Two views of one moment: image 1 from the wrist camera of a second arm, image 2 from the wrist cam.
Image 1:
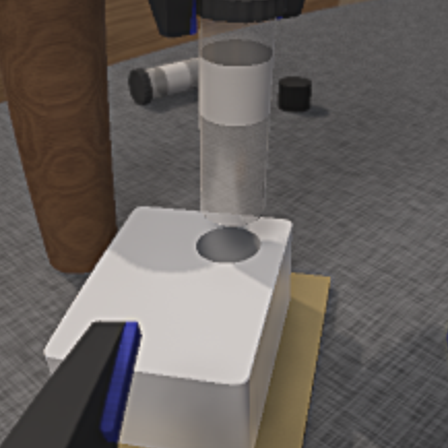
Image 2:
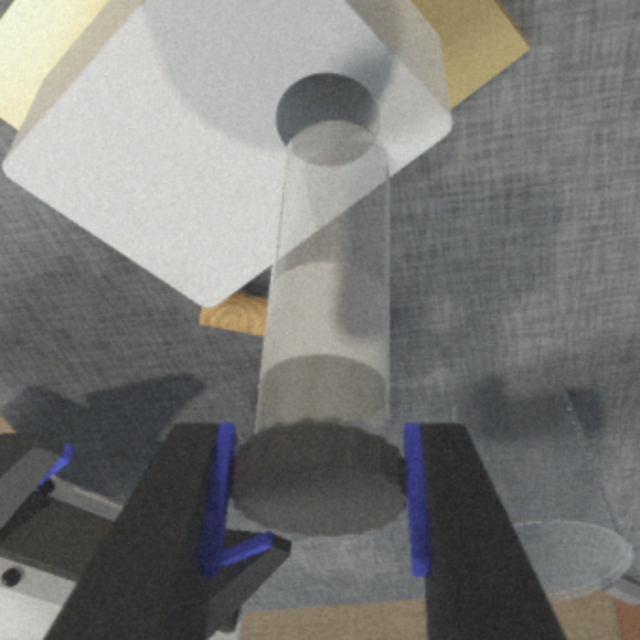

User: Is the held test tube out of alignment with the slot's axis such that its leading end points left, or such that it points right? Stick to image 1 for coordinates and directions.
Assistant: Left
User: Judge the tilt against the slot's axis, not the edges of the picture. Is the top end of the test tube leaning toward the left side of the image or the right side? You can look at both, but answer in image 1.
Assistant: Right side
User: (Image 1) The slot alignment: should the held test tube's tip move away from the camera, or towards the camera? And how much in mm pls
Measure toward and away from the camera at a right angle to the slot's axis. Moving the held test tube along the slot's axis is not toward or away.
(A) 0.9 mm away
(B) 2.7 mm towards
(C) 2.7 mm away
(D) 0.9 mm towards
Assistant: D
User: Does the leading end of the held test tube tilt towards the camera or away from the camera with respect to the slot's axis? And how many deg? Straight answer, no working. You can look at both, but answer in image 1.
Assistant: 5 degrees away
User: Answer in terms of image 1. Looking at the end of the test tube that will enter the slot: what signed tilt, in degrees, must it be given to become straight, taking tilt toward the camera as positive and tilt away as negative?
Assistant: 5°
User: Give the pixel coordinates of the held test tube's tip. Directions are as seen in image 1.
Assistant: (232, 209)
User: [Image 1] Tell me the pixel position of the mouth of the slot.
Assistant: (228, 244)
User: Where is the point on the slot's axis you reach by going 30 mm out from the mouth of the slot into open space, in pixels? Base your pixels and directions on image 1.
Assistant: (225, 160)
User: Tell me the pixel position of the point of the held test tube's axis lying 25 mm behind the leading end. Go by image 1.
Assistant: (234, 139)
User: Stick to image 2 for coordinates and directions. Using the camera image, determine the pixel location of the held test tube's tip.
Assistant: (337, 161)
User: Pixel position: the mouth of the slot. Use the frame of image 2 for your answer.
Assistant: (328, 122)
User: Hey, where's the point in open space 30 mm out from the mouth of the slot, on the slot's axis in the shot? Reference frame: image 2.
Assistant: (324, 219)
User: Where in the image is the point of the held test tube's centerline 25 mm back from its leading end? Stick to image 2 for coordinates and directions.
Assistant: (331, 259)
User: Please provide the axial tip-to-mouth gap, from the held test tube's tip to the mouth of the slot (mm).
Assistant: 12.5
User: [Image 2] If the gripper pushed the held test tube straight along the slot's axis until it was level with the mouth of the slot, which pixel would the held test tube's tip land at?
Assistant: (337, 123)
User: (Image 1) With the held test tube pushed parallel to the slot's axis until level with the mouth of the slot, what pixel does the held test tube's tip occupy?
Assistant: (233, 242)
